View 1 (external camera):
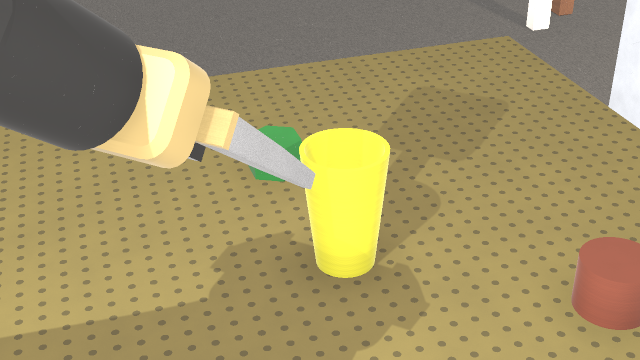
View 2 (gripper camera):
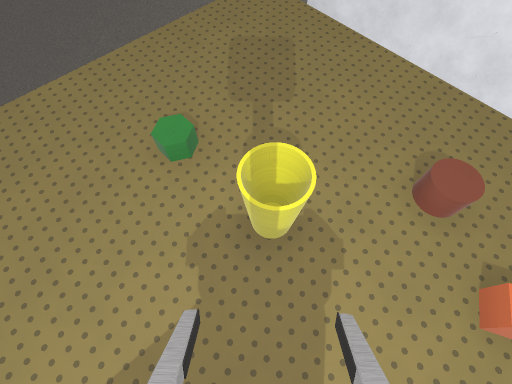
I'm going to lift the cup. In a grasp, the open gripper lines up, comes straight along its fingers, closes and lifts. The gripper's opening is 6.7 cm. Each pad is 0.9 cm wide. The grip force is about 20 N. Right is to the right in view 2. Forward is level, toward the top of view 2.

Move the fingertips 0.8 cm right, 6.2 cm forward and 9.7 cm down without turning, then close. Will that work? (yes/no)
no

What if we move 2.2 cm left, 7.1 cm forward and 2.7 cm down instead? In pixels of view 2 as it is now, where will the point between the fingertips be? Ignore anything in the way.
[232, 207]

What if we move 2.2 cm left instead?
[223, 317]
